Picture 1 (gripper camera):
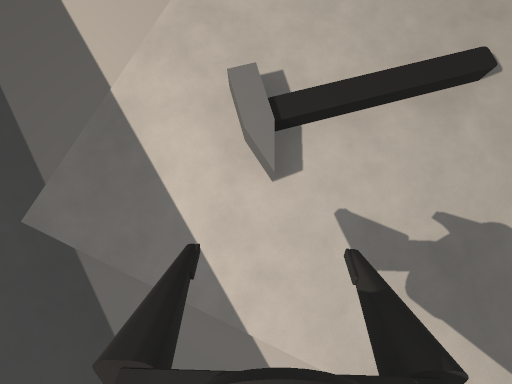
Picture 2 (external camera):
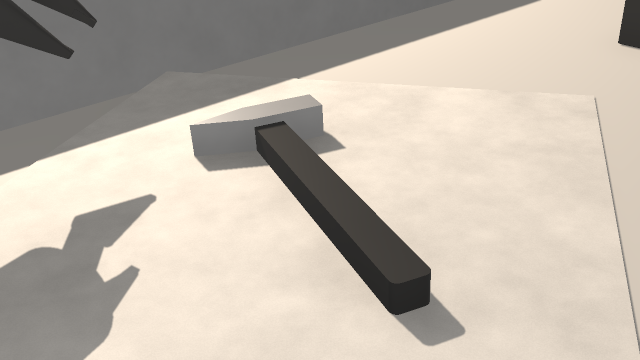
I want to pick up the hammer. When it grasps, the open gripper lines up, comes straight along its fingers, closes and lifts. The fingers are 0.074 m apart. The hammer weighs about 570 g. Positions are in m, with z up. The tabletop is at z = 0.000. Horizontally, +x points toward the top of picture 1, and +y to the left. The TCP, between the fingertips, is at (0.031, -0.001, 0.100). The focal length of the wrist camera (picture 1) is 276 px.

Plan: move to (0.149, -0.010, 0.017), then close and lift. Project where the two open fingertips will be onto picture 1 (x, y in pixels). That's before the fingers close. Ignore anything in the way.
(233, 121) and (314, 124)

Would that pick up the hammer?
Yes.
